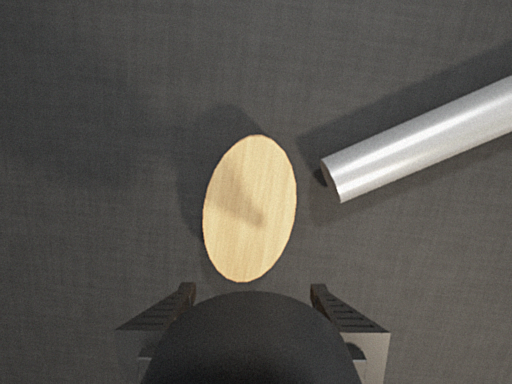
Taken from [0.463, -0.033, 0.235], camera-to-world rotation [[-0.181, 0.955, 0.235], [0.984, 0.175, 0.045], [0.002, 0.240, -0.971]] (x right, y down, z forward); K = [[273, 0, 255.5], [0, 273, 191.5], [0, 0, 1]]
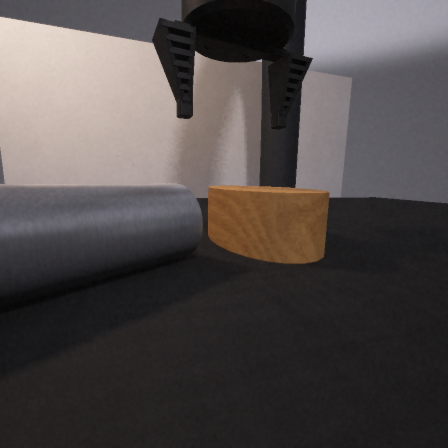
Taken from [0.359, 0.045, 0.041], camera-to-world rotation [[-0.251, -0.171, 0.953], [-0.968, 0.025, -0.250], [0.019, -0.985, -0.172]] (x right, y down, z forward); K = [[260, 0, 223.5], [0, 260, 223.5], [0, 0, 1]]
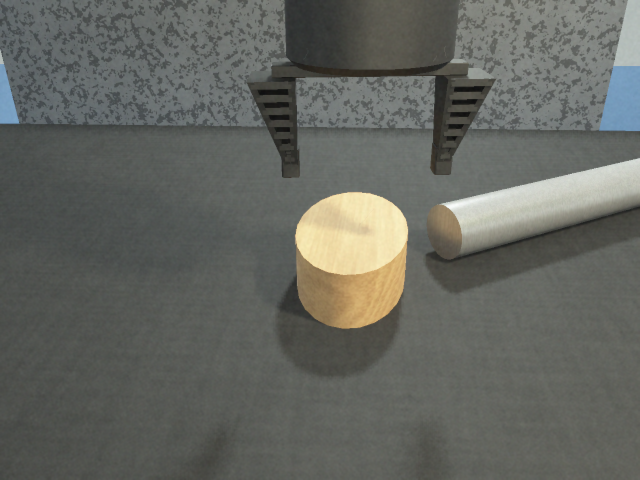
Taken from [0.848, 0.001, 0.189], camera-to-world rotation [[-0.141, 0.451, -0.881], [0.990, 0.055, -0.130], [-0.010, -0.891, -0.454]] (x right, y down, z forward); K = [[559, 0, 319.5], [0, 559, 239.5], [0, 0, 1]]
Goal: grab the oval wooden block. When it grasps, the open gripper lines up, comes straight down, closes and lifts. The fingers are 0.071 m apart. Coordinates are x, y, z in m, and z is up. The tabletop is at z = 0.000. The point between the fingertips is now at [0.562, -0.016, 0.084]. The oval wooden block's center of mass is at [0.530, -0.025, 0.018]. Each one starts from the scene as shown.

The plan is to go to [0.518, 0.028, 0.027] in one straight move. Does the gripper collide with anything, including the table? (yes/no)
yes

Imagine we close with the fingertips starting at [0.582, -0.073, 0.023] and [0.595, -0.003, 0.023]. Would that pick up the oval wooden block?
No

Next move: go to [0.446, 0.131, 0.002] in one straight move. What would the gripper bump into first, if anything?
The steel rod
